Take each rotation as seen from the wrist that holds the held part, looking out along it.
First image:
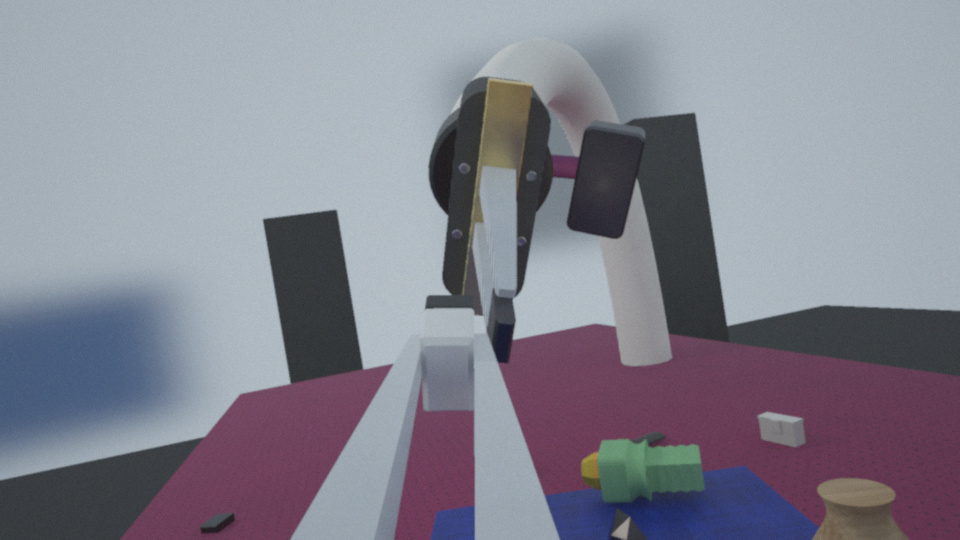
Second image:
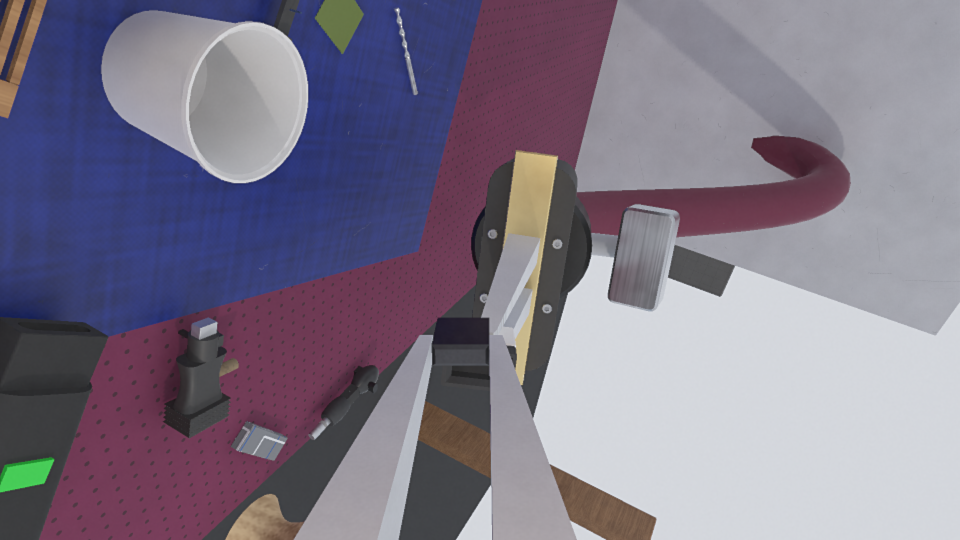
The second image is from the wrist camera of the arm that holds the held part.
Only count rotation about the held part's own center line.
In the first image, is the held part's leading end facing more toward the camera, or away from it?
toward
